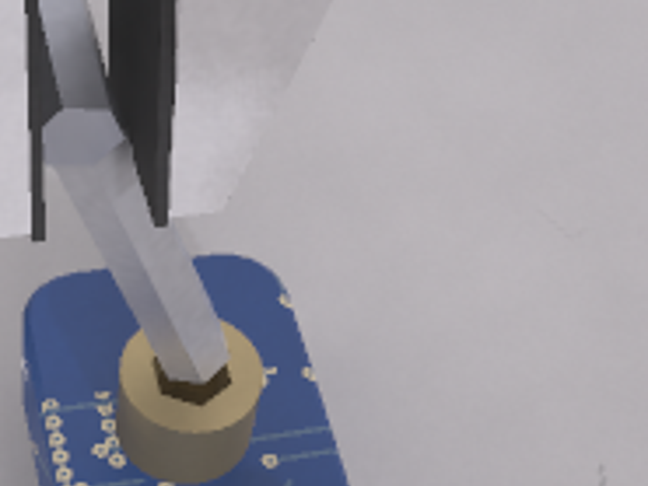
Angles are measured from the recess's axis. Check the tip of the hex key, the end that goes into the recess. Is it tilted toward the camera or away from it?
Away from it
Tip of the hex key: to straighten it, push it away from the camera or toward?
Toward
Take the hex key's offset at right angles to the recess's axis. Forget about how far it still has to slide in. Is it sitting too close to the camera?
No
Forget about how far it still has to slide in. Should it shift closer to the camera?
Yes
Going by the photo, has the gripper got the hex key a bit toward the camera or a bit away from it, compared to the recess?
A bit away from the camera, 1.2 mm.
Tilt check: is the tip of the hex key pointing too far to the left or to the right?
right
